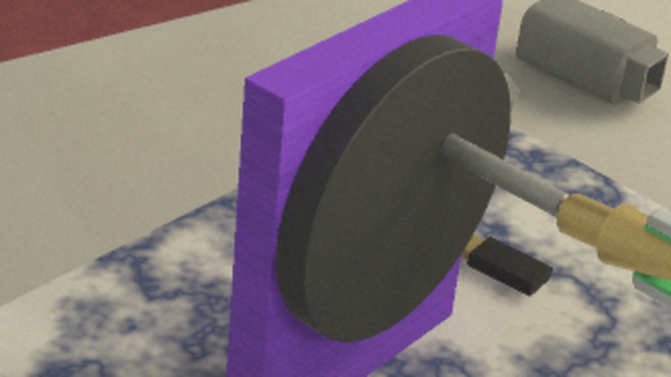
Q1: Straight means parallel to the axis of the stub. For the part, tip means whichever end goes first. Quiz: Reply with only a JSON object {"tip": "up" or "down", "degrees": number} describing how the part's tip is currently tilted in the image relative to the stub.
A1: {"tip": "down", "degrees": 3}
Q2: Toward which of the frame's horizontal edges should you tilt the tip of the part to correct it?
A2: Toward the top edge
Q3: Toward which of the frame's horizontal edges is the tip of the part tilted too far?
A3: Toward the bottom edge
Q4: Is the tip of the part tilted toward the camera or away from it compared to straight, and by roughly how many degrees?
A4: Away from the camera, 10°
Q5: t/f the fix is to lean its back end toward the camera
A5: false
